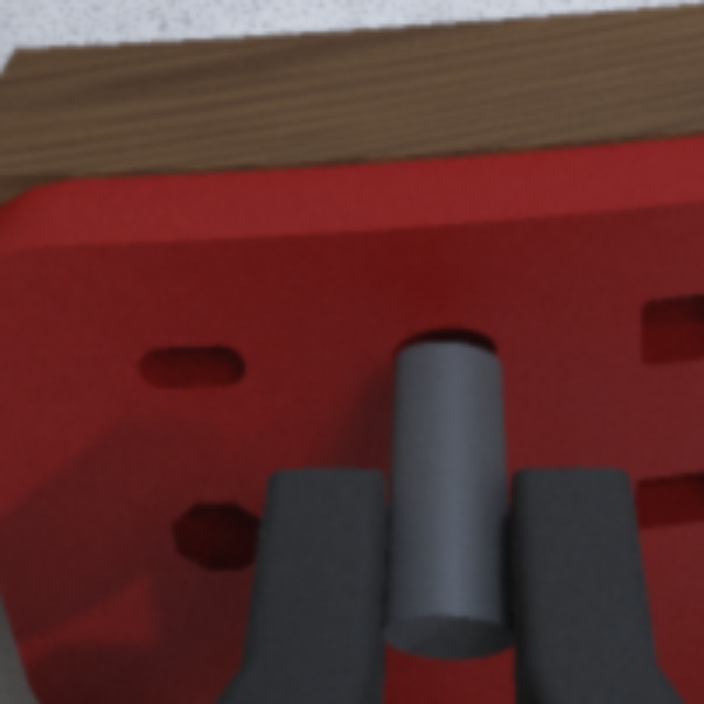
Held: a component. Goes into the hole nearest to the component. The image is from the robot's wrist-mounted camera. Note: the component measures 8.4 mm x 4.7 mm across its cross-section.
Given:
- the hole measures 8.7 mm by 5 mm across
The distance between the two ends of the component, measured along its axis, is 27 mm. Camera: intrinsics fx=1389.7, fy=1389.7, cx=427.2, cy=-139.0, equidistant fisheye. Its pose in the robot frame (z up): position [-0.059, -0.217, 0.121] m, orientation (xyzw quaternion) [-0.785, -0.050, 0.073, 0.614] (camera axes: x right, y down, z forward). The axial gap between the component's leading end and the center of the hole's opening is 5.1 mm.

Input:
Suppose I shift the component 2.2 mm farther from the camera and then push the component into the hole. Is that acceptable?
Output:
No. Tilt the component's rear end 5° right and 6° closer to the camera, pivoting on its tip. Roll it 9° counterclockwise, as seen from its rear end. Then make that move, and push it straight in.
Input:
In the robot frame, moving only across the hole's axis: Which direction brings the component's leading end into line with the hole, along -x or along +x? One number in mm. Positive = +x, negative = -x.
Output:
-0.1
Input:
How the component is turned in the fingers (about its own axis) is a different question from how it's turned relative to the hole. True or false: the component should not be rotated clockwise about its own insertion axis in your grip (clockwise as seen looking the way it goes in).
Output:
True
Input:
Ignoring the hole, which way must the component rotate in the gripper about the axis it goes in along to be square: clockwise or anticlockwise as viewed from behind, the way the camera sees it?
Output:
anticlockwise
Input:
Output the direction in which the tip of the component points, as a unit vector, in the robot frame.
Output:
[-0.15, 0.98, 0.11]
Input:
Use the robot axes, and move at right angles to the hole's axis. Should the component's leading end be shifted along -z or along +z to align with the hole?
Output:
-z
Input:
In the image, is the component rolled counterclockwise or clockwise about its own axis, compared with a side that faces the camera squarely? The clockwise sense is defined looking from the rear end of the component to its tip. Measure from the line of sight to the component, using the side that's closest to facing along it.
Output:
Clockwise
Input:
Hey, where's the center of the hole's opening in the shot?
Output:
x=444, y=353
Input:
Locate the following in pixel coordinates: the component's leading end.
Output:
x=448, y=365
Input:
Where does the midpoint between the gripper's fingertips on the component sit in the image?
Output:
x=448, y=510
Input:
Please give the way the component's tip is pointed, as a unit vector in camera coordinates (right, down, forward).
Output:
[0.01, -0.34, 0.94]
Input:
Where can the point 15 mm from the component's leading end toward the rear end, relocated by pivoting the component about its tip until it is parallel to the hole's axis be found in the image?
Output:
x=464, y=484
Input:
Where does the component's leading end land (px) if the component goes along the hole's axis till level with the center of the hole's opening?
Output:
x=443, y=330
